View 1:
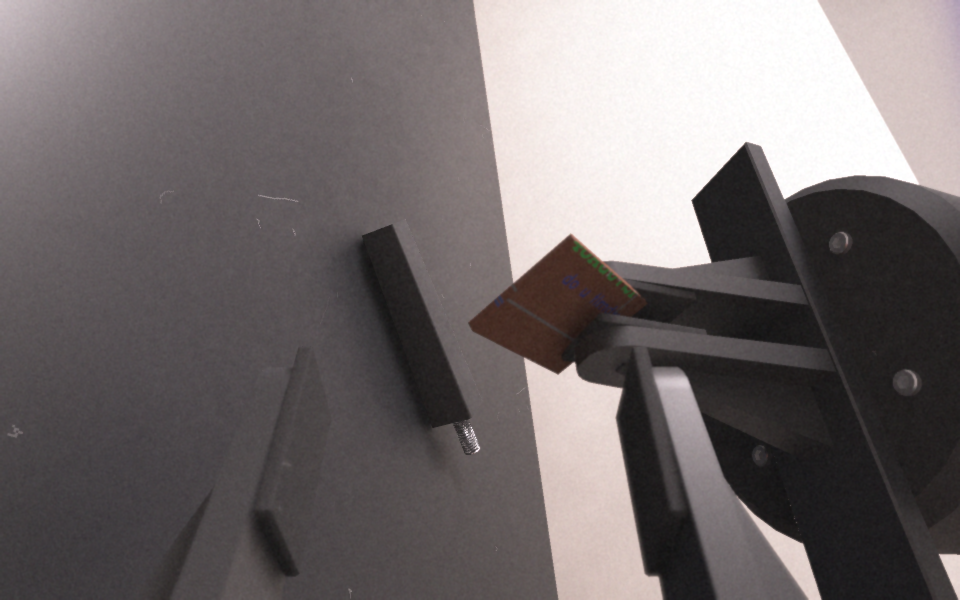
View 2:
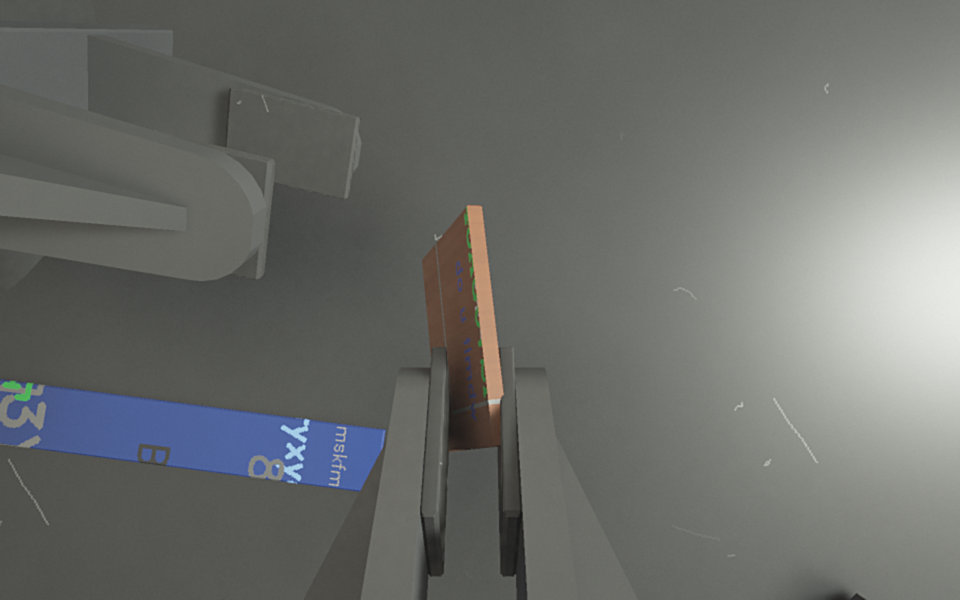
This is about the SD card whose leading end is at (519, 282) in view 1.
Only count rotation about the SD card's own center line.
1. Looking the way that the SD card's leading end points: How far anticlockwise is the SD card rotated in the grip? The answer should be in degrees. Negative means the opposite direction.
-19.7
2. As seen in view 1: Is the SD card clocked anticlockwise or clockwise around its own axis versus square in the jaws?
Anticlockwise
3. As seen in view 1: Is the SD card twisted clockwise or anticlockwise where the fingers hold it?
Anticlockwise
